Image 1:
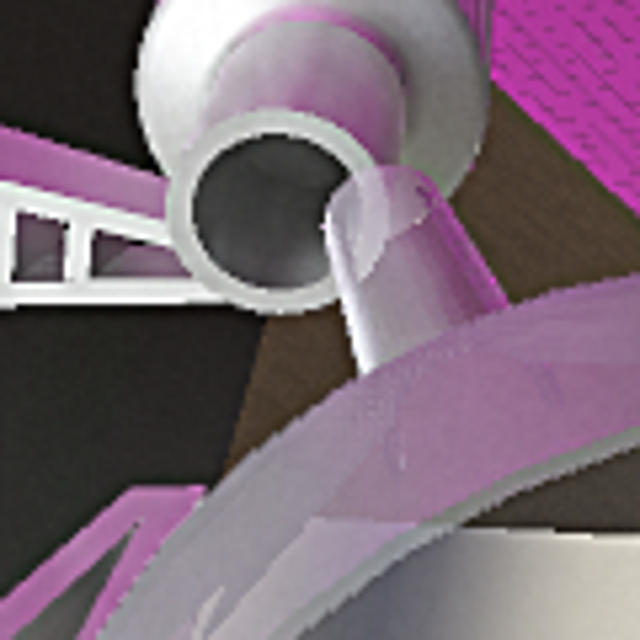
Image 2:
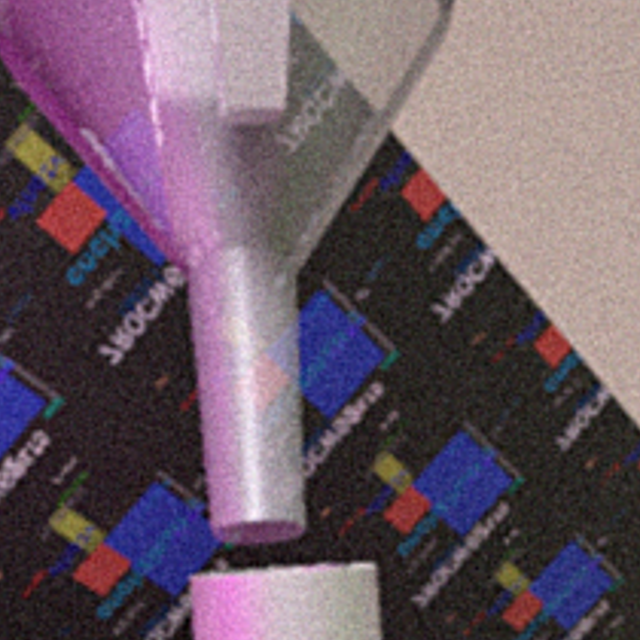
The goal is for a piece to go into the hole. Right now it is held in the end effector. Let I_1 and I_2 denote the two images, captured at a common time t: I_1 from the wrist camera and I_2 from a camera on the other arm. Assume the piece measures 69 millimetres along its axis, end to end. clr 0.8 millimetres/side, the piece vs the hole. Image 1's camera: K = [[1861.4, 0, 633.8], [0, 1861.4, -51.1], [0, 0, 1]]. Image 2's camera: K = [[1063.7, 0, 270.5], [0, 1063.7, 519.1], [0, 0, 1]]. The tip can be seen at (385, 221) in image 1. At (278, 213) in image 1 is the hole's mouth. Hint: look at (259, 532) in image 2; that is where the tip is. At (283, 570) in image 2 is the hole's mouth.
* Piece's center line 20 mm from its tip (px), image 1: (445, 358)
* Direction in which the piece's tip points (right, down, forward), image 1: [-0.31, -0.30, 0.90]
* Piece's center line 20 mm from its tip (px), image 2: (246, 343)
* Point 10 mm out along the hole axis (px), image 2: (275, 458)
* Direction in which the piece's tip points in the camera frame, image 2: [0.07, 0.96, -0.27]
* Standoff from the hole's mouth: 3.6 mm
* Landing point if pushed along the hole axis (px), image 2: (261, 569)
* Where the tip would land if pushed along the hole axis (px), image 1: (388, 200)
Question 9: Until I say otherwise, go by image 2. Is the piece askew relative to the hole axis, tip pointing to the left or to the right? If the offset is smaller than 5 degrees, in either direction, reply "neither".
neither
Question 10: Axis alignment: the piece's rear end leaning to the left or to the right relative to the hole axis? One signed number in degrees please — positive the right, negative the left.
0
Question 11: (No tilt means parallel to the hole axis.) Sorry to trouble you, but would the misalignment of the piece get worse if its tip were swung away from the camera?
No
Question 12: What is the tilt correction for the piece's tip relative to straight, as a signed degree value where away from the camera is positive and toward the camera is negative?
+15°
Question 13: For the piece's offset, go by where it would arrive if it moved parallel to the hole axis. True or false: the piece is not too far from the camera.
False
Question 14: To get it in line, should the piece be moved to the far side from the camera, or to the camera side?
To the camera side, 8.0 mm.
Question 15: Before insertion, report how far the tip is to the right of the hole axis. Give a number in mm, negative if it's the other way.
-2.0
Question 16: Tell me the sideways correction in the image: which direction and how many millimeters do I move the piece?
Right, 2.0 mm
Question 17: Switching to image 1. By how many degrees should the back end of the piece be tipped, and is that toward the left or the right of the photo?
15°, toward the left.
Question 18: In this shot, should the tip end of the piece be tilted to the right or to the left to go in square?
It should be tilted to the right.
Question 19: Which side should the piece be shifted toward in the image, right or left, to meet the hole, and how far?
Left, 7.7 mm
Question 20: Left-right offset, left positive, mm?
-7.7 mm
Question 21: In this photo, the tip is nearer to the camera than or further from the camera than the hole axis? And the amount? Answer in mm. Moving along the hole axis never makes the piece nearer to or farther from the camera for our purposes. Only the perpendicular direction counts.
2.8 mm nearer
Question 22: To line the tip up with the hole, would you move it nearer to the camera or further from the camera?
Further
